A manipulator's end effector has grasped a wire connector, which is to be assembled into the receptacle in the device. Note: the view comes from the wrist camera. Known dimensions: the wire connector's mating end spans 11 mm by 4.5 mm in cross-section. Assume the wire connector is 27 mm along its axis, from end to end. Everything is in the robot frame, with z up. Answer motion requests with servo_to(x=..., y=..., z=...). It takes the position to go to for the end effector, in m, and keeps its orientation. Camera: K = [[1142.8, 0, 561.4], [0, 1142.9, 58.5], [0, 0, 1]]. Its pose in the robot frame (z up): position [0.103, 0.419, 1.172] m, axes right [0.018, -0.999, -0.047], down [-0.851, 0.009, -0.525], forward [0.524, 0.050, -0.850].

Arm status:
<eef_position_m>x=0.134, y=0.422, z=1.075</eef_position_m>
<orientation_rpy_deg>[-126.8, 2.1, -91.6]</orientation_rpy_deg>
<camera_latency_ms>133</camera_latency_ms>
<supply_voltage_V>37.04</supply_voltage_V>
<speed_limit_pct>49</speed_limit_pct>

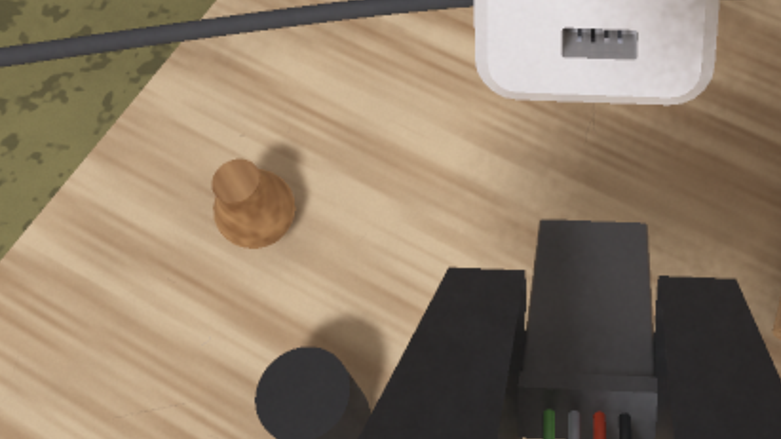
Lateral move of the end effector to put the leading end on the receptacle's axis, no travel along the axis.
servo_to(x=0.134, y=0.422, z=1.075)
